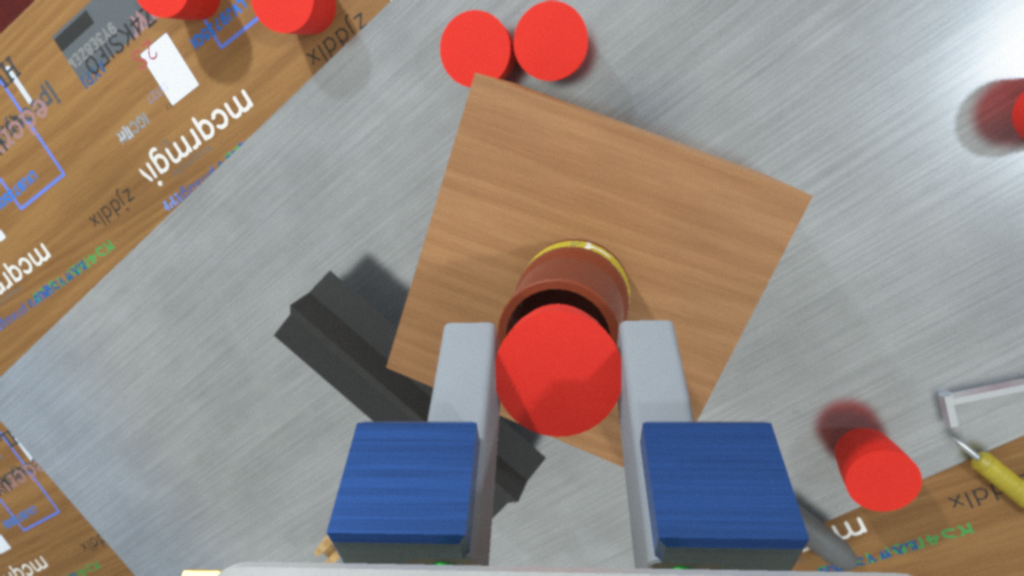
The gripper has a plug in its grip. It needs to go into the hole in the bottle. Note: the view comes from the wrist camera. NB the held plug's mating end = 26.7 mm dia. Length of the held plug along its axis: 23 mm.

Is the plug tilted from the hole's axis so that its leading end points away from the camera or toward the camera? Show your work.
If it were straight, the plug would be seen about 23° from end-on
It's seen about 14° from end-on
Its back end leans 23 - 14 = 9° toward the camera, so its leading end points away from the camera
=> Away
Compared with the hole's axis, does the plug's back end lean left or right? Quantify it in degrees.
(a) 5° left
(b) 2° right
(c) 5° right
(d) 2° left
c
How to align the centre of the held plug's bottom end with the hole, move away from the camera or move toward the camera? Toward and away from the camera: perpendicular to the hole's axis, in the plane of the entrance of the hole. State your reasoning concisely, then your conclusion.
Leading end at (557, 349), hole at (557, 339)
Gap along the axis ≈ 3.3 mm
Pushed straight in, it lands at (559, 345)
Its miss has a component of 4.3 px away from the camera
Scale that way ≈ 3.55 px/mm
Offset = 4.3 / 3.55 = 1.2 mm
=> Toward
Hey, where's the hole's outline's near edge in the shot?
(574, 292)
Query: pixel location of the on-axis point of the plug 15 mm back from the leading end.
(557, 365)
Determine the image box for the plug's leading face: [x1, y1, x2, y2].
[511, 304, 603, 394]
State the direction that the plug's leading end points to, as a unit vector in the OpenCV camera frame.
[0.07, -0.14, 0.99]
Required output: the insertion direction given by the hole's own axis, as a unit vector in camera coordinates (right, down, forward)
[0.20, -0.27, 0.94]
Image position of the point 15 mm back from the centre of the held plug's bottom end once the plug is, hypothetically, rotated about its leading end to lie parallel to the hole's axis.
(549, 372)
